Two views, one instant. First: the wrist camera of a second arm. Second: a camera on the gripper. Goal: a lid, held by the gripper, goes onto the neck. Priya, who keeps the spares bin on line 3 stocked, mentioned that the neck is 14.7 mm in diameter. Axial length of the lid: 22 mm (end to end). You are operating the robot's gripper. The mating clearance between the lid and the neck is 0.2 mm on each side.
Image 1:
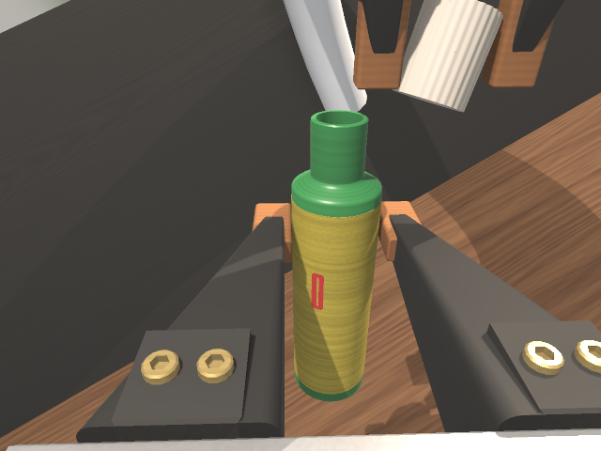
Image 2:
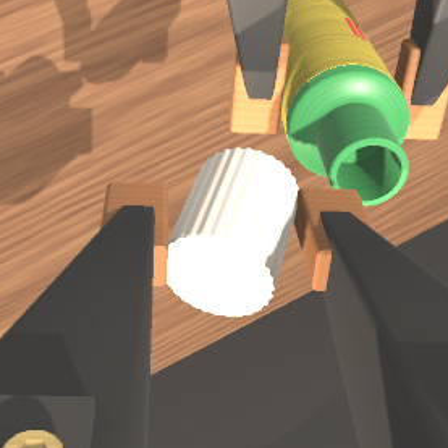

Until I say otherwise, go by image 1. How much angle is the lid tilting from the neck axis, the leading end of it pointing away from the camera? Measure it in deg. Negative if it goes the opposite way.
-14
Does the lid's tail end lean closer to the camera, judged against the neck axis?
no
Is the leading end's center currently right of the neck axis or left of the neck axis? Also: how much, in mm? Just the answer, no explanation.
right, 21.6 mm
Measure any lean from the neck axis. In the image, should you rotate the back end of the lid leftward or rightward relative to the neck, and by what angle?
Leftward, 15°
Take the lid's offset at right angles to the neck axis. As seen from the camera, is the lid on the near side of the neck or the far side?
far
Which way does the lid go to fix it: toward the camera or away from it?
Toward the camera, 7.1 mm.
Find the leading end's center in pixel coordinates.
[427, 100]
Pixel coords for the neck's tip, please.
[339, 117]
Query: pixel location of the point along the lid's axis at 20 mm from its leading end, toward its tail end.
[459, 18]
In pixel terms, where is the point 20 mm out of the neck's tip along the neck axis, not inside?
[343, 31]
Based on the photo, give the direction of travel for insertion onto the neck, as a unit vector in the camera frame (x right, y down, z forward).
[0.01, 0.86, 0.50]
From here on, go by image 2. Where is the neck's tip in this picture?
[369, 173]
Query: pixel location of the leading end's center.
[248, 189]
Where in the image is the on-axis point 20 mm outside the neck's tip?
[397, 236]
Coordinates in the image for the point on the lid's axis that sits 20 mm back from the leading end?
[220, 266]
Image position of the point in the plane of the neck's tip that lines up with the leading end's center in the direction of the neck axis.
[246, 179]
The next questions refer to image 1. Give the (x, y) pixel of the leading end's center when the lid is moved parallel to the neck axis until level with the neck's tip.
[425, 113]
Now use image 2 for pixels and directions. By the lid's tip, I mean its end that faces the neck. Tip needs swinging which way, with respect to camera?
Away from the camera.
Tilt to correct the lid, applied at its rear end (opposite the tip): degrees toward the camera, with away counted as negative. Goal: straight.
3°
